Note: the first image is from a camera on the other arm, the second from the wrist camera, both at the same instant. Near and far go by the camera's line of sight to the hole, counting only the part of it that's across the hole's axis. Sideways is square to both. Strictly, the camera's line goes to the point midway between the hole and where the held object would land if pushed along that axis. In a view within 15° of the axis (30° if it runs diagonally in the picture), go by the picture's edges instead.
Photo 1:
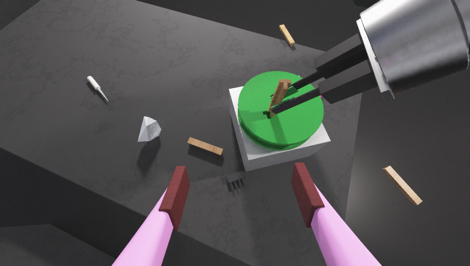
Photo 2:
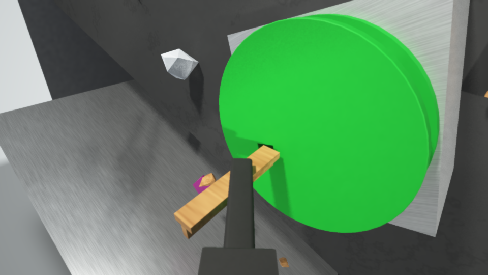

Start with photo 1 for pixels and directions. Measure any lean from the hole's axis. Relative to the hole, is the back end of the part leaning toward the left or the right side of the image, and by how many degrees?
Toward the right side, 1.9 degrees
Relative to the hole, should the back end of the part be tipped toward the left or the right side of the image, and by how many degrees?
Toward the left side, 1.9 degrees
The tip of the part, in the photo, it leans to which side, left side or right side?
left
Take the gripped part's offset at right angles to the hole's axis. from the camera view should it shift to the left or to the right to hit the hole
to the left
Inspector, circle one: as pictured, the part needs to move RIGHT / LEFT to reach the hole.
Left
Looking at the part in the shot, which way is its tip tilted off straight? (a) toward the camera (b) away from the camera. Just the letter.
b
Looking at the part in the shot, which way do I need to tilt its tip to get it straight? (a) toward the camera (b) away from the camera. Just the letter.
a
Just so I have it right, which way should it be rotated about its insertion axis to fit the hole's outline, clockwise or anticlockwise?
Anticlockwise
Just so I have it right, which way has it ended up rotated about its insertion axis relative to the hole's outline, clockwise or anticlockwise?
Clockwise
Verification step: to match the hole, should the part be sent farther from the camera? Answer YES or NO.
NO
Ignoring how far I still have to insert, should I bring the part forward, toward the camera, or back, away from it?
I should bring it forward.
